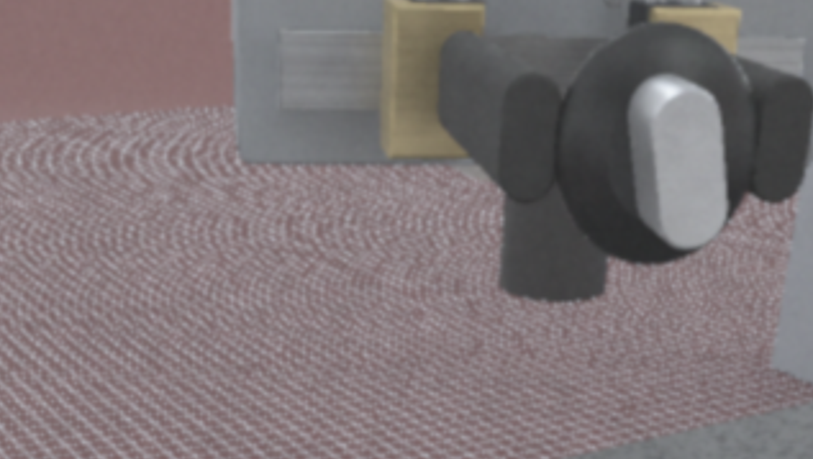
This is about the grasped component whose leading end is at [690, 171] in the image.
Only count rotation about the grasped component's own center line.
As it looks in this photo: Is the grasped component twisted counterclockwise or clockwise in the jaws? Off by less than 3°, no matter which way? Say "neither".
counterclockwise

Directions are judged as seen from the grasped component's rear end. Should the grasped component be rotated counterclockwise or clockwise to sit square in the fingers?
counterclockwise
